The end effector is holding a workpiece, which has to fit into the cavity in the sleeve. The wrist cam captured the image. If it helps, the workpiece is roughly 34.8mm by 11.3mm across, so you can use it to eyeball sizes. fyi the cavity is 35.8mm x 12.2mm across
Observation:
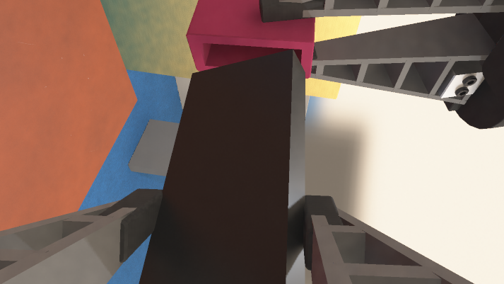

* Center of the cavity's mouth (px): [251, 58]
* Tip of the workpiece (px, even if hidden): [248, 71]
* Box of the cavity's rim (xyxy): [198, 42, 302, 72]
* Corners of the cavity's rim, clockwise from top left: [198, 42], [302, 49], [300, 72], [205, 65]
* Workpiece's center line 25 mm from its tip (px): [239, 141]
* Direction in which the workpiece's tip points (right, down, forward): [0.04, -0.81, 0.59]
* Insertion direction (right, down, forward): [0.08, -0.81, 0.59]

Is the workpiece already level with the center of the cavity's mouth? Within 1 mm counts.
No
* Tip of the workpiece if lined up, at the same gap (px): [246, 84]
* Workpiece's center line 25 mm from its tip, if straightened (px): [235, 140]
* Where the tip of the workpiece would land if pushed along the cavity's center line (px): [253, 44]

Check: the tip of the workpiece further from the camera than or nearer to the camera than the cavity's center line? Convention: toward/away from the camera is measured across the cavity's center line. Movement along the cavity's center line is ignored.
Nearer

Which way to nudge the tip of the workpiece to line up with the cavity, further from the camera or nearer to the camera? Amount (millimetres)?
6.9 mm further

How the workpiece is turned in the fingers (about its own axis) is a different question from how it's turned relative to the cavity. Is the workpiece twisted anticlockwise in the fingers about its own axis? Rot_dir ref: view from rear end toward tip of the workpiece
Yes

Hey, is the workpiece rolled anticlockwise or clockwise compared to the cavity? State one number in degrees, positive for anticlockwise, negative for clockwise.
22

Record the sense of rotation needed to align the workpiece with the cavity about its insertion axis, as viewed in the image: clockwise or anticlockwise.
clockwise

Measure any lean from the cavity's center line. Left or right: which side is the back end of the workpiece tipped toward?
Right

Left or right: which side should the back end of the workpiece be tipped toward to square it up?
Left
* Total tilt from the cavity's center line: 2°
